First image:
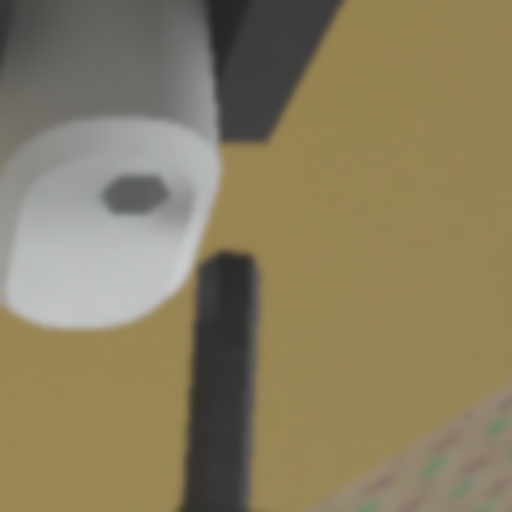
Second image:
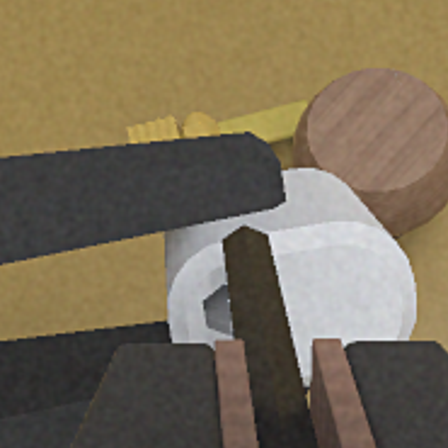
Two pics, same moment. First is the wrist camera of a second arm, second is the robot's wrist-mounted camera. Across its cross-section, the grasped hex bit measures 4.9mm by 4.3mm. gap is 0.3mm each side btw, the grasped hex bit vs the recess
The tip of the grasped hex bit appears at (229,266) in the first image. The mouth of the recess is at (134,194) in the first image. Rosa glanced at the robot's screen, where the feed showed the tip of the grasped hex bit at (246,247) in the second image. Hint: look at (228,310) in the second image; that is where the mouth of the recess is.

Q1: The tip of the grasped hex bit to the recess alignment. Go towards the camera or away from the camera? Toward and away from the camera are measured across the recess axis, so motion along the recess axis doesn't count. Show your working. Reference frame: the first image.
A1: The first image: tip at (229,266), recess at (134,194)
The second image: tip at (246,247), recess at (228,310)
Let g be the gap along the axis, d the offset away from the first image's camera, and s the offset to the right in the first image
s ≈ 6.5 mm
In the first image it looks 5.9 mm out along the axis: 0.8 g + 0.6 d - 0.02 s = 5.9
In the second image it looks 2.9 mm across the axis (right is positive): 0.98 d - 0.19 s = 2.9
Solving: g = 4.4 mm, d = 4.2 mm
Final answer: towards
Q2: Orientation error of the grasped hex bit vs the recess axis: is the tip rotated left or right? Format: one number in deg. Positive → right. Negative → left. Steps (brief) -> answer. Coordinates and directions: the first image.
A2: Tip at (229,266)
10 mm back along its center line: (223,378)
If it were straight, that would be at (238,382)
The difference has a component of 15.7 px left
At about 14.02 px/mm, that's 15.7 / 14.02 = 1.1 mm
Its rear end leans asin(1.1 / 10) = 6° that way, so its tip points right
Final answer: 6
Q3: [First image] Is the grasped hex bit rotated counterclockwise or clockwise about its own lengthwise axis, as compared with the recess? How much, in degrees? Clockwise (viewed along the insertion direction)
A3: clockwise, 2°
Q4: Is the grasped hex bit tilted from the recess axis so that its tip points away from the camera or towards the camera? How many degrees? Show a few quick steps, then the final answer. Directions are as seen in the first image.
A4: Tip at (229,266)
10 mm back along its center line: (223,378)
If it were straight, that would be at (238,382)
The difference has a component of 5.2 px towards the camera
At about 7.43 px/mm, that's 5.2 / 7.43 = 0.7 mm
Its rear end leans asin(0.7 / 10) = 4° that way, so its tip points away from the camera
Final answer: away, 4°
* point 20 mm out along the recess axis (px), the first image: (149,430)
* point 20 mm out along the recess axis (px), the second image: (248,397)
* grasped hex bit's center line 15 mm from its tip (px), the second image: (259,325)
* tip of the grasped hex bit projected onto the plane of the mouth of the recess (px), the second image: (241,235)
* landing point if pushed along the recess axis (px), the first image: (225,217)
